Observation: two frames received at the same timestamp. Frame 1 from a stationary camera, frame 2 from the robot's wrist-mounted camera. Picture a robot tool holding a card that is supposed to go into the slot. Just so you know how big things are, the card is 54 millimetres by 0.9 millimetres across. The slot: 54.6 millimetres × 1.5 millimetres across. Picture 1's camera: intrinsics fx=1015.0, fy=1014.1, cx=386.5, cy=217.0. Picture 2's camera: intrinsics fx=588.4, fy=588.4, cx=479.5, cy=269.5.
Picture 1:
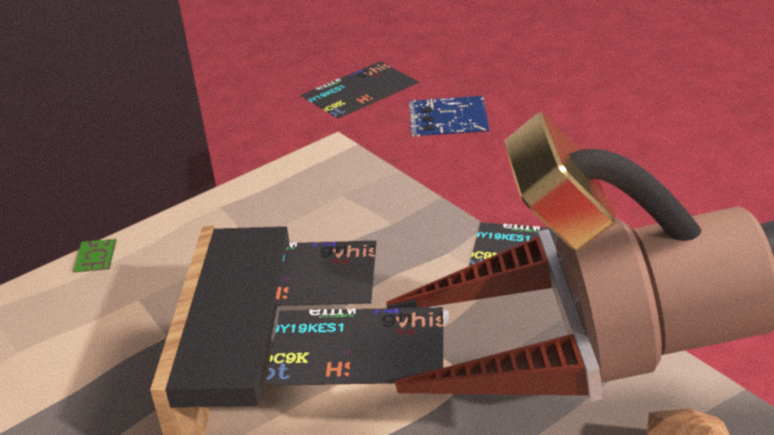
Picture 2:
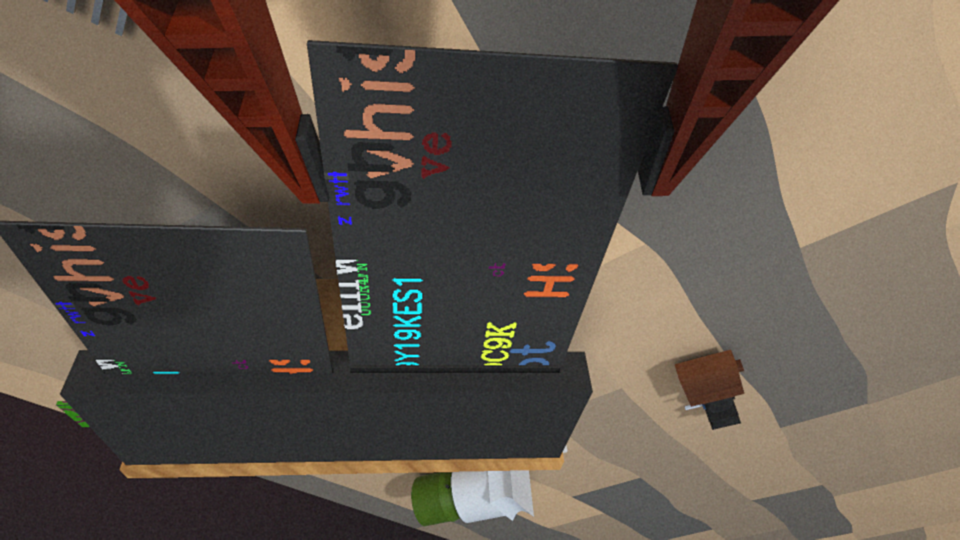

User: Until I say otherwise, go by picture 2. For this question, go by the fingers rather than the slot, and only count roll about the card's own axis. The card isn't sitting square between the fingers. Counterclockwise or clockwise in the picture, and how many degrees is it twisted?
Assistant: Counterclockwise, 3°

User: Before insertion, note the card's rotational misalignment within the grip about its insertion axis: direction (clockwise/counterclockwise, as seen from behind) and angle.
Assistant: Counterclockwise, 3°
